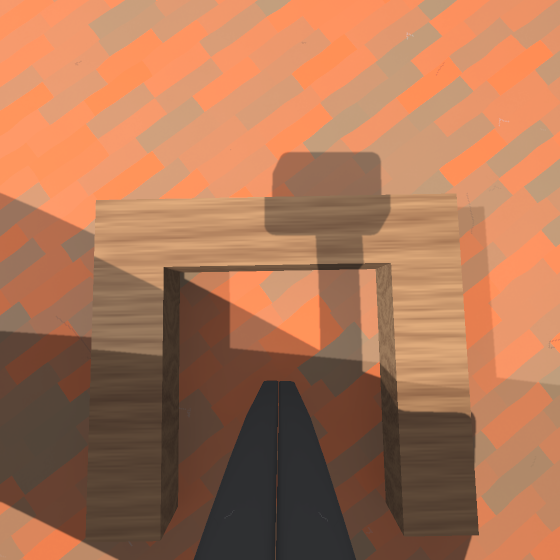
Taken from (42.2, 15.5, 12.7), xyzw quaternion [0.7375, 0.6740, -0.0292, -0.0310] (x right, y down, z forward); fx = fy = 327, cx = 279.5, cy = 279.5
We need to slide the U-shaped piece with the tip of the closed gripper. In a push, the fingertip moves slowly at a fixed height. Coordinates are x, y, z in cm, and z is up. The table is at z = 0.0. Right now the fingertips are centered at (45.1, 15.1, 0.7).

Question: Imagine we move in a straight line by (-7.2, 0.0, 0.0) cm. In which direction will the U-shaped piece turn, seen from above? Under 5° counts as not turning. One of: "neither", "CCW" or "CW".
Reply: neither
